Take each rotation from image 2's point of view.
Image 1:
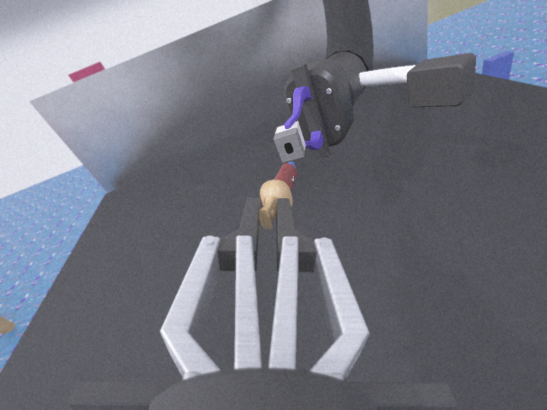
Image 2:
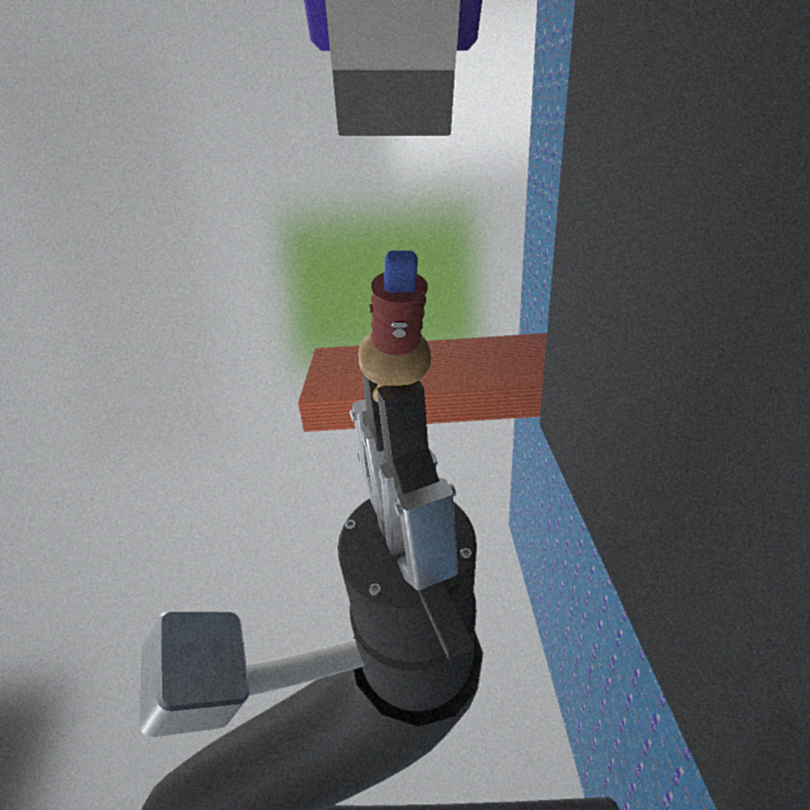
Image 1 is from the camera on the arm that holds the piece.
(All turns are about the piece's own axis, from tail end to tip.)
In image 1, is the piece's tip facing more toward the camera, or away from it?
Away
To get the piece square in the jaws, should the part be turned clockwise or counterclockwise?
Counterclockwise
